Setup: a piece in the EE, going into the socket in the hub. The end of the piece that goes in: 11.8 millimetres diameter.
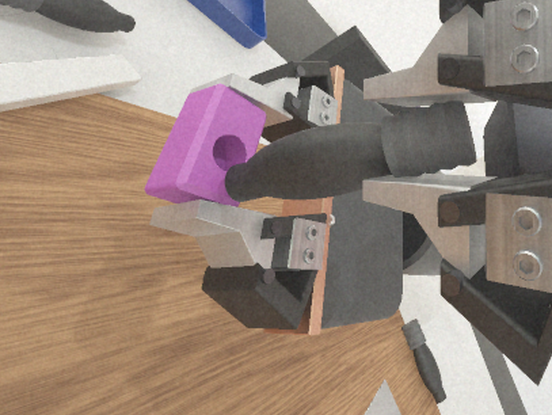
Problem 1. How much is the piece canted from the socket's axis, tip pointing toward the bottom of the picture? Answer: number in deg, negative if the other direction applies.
1.9
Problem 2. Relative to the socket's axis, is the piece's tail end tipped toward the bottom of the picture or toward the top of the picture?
up
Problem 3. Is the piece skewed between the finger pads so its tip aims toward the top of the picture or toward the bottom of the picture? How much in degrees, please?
12.6° down
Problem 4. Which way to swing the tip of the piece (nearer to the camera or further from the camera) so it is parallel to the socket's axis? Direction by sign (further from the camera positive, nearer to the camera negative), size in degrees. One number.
11.2
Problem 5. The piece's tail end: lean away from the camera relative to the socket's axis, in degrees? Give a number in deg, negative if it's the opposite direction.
11.2
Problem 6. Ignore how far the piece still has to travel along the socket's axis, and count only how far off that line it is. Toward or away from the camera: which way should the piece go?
Away from the camera
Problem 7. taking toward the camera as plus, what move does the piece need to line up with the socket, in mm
-2.5 mm
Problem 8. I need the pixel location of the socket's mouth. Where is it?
[230, 153]
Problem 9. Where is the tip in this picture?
[238, 183]
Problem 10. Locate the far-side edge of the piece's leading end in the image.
[250, 180]
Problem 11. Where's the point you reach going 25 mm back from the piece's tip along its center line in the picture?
[311, 166]
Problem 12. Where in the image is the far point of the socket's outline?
[246, 150]
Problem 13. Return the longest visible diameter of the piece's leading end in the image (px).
36
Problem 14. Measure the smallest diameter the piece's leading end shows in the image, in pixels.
26
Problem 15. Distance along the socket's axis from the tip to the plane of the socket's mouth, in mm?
3.8 mm
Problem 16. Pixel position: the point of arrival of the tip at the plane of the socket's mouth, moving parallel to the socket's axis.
[229, 184]
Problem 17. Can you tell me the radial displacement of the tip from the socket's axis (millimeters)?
10.1
